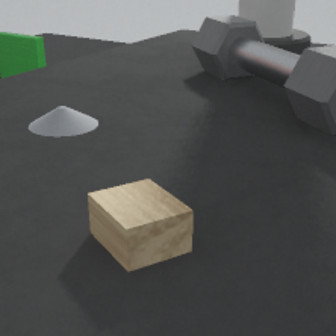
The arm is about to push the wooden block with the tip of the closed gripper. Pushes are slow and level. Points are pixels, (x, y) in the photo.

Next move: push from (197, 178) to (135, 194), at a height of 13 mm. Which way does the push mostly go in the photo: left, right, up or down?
left

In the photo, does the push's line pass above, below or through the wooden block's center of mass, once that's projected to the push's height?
Above it

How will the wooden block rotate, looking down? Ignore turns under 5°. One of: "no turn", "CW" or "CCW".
CCW
